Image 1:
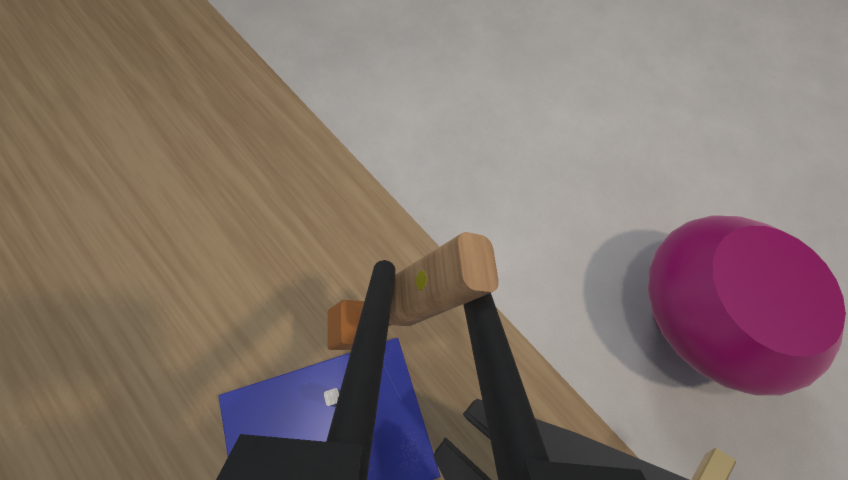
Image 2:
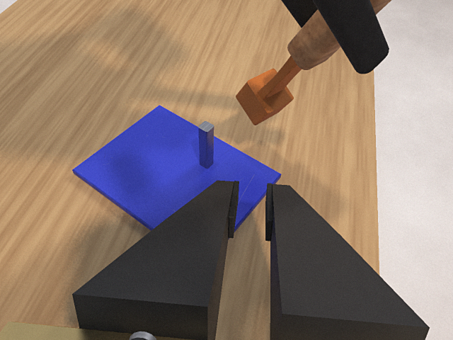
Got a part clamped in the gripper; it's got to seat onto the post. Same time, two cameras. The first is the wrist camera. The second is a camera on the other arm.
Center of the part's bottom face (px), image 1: [346, 329]
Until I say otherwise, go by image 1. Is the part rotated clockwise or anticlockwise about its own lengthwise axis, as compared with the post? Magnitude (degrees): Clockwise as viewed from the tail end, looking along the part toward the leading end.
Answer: Clockwise, 13.8°
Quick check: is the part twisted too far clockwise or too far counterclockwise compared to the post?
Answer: clockwise
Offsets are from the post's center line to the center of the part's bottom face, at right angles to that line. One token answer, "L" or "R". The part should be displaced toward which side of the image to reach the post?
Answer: L
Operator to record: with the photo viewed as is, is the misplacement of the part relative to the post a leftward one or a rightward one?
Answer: Rightward
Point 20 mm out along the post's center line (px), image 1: [325, 394]
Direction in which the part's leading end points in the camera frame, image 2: [-0.34, 0.28, 0.90]
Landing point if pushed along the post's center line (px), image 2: [256, 111]
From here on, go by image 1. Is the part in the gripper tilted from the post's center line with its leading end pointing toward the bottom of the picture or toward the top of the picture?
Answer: Down
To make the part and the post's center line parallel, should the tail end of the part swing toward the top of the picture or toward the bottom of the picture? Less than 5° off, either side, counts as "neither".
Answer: neither
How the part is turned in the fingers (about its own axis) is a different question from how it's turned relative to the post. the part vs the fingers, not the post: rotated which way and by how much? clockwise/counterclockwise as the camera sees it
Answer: counterclockwise, 11.1°
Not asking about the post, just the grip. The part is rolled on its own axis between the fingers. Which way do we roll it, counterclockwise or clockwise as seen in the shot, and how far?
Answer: Clockwise, 11.1°
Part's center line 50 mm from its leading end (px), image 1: [411, 296]
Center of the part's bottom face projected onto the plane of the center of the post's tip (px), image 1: [347, 331]
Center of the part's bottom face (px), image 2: [257, 104]
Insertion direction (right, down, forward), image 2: [-0.04, 0.63, 0.77]
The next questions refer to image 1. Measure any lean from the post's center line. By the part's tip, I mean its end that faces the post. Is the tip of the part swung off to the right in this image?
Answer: No.
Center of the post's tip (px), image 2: [206, 126]
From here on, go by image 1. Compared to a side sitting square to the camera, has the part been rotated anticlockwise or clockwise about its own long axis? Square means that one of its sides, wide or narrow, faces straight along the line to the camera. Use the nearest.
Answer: Clockwise
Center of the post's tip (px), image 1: [332, 396]
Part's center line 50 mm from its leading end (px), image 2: [319, 40]
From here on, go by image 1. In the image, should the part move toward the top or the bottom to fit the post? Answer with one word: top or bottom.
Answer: bottom
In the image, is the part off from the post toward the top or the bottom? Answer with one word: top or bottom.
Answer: top
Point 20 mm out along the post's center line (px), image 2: [205, 90]
